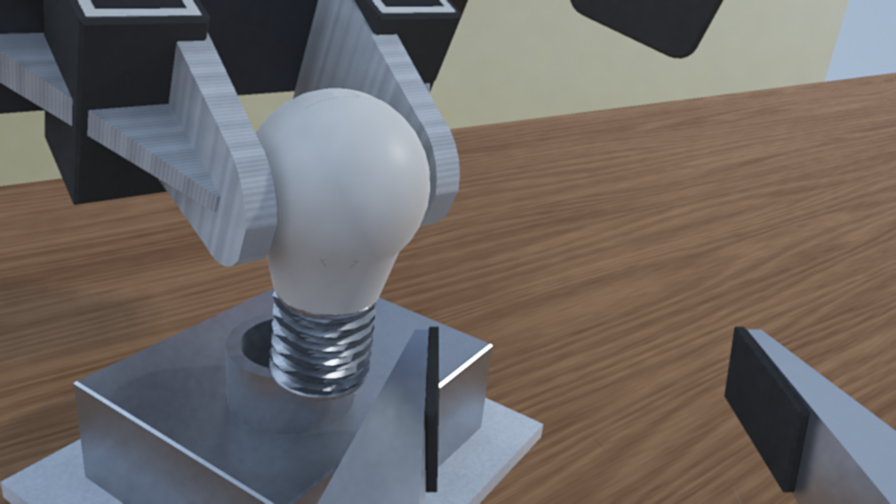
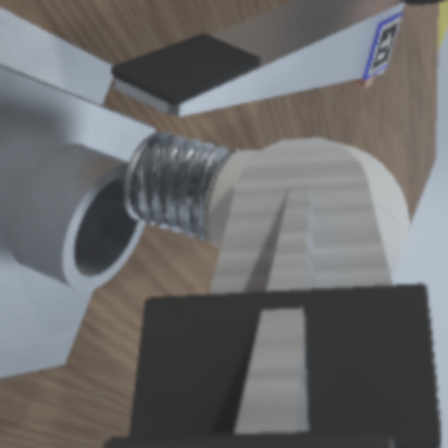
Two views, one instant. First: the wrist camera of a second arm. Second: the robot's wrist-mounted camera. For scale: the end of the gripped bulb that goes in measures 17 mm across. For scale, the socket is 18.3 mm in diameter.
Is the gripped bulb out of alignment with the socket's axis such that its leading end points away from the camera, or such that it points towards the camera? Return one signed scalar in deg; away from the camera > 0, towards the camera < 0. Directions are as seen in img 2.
0

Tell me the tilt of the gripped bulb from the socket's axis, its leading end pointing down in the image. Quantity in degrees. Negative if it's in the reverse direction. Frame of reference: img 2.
+4

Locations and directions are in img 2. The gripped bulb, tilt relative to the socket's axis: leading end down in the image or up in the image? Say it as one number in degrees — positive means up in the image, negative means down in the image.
-4

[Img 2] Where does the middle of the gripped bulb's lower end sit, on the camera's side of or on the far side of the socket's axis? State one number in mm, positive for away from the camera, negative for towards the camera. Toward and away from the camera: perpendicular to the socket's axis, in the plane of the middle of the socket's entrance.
+4

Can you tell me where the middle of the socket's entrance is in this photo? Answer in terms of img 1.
[292, 342]

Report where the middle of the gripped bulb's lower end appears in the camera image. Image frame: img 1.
[319, 371]

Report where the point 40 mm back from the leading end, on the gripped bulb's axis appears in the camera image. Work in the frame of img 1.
[340, 150]

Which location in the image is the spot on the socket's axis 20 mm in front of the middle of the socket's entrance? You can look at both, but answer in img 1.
[293, 241]

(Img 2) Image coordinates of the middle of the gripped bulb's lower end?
[147, 174]

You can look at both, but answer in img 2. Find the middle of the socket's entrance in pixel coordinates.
[109, 226]

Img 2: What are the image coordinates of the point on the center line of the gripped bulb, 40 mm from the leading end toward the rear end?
[355, 232]

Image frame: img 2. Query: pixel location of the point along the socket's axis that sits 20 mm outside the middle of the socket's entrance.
[208, 267]

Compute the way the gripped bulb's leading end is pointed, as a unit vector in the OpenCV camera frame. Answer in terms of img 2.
[-0.93, -0.21, 0.29]

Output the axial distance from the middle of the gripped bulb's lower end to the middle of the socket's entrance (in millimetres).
1 mm

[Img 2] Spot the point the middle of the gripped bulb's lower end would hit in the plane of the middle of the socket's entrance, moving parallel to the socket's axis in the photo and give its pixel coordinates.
[144, 173]

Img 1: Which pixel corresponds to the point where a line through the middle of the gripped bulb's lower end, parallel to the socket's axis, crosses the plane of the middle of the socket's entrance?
[318, 374]
